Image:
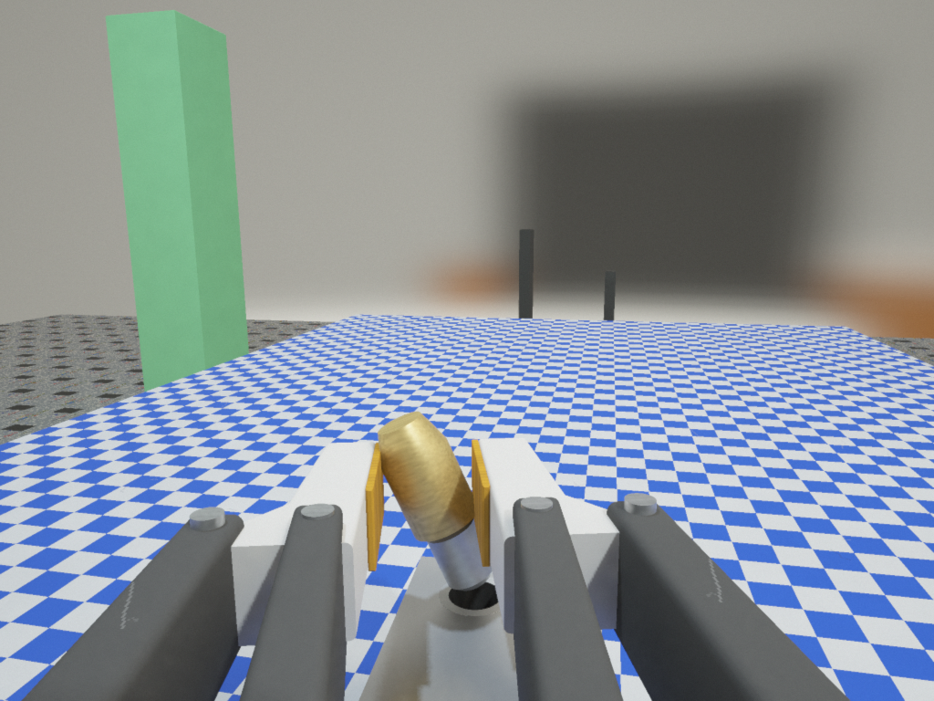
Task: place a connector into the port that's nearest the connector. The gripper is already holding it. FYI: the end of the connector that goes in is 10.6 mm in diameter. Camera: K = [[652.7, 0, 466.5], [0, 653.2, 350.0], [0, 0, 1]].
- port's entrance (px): [474, 594]
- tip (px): [474, 578]
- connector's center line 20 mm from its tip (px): [433, 494]
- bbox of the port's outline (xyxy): [448, 580, 501, 610]
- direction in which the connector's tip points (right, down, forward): [0.40, 0.90, 0.18]
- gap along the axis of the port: 4 mm
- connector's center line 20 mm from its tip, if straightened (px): [474, 486]
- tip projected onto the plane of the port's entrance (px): [474, 594]
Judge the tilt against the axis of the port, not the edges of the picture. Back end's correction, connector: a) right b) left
a
